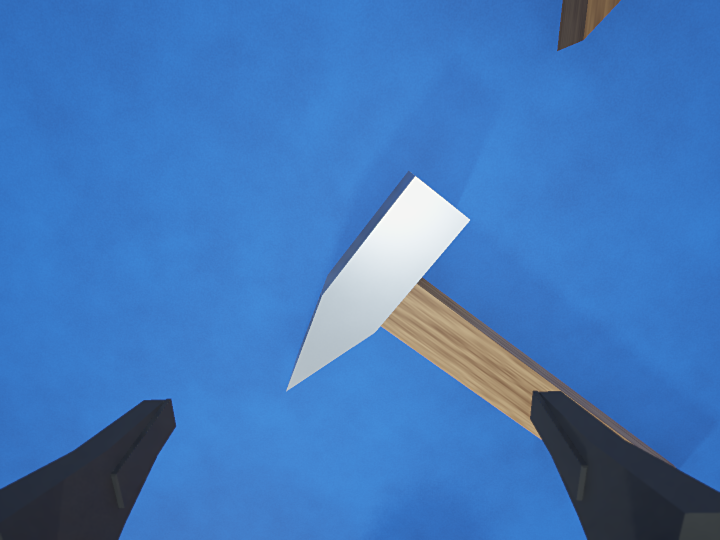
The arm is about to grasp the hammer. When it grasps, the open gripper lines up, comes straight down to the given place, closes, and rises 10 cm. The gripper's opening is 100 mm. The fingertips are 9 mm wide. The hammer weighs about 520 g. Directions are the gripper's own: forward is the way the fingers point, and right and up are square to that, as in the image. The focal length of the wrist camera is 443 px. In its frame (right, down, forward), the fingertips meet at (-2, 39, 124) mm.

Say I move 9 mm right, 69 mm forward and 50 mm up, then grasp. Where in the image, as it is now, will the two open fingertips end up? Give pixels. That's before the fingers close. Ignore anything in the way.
(248, 198) and (501, 191)

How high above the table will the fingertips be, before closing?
19 mm

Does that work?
No

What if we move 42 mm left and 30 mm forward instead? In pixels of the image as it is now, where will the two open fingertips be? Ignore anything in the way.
(89, 362) and (377, 356)

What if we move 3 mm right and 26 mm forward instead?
(216, 364) and (513, 358)
